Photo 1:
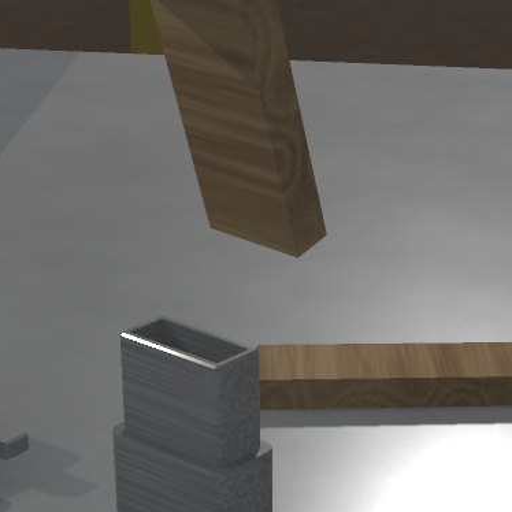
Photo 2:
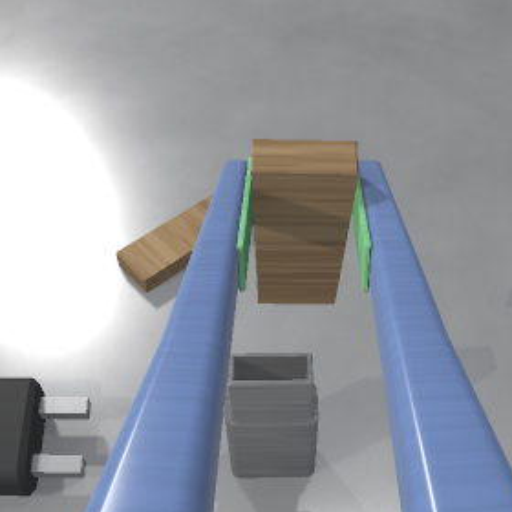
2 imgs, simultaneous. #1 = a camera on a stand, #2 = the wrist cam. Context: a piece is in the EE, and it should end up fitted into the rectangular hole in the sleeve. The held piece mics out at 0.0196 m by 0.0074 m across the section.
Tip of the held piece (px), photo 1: (268, 233)
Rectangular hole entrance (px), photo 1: (188, 340)
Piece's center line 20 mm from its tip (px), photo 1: (243, 128)
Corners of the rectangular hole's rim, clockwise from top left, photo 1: (129, 331), (162, 318), (249, 349), (217, 363)
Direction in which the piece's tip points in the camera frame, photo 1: [0.12, 0.77, 0.63]
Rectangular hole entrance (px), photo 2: (270, 368)
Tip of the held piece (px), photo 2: (296, 291)
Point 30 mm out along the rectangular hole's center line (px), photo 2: (268, 297)
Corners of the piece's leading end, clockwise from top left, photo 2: (259, 278), (334, 279), (334, 305), (258, 304)
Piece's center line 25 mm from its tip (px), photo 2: (299, 249)
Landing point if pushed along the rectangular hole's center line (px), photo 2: (295, 331)
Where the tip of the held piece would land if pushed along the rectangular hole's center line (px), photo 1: (269, 330)
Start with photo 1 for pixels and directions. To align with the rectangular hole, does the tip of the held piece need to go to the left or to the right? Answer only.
Left
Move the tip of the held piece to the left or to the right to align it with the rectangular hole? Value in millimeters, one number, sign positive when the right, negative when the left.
-13
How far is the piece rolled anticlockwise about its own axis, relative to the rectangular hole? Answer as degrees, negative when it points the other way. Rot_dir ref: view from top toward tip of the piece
-2
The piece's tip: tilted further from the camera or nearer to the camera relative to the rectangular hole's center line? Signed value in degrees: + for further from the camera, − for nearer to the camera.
13
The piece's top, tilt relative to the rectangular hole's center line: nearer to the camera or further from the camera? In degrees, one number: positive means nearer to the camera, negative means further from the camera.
13
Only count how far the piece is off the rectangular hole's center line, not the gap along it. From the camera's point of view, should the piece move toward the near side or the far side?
Toward the near side.
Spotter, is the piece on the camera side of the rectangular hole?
No
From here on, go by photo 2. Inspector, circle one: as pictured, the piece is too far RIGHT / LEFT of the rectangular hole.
Right
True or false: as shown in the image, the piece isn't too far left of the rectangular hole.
True
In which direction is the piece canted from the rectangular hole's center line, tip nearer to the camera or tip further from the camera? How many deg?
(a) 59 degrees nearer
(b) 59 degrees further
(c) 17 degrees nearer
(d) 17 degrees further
d
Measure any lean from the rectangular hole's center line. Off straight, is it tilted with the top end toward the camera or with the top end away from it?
Top toward
